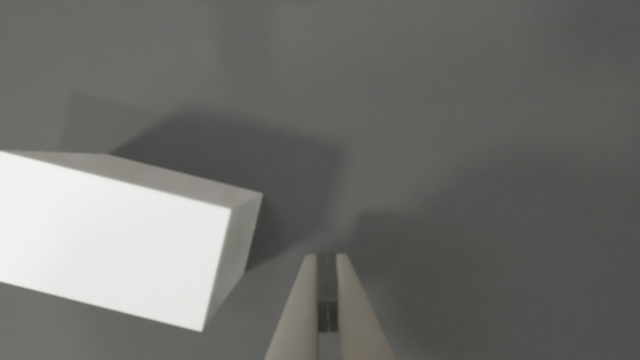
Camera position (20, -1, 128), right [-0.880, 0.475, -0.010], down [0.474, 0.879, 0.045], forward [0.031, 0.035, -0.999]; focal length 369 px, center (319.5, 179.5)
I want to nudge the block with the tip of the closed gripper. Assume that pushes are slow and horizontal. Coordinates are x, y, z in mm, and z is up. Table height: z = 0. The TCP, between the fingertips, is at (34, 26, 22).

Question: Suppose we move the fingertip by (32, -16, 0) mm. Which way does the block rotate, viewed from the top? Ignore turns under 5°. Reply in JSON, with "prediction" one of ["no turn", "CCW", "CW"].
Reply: {"prediction": "CW"}

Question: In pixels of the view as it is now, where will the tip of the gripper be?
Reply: (203, 270)

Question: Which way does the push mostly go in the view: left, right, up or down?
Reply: left

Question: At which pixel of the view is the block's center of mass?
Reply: (144, 225)

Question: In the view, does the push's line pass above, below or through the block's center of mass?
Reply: Below it
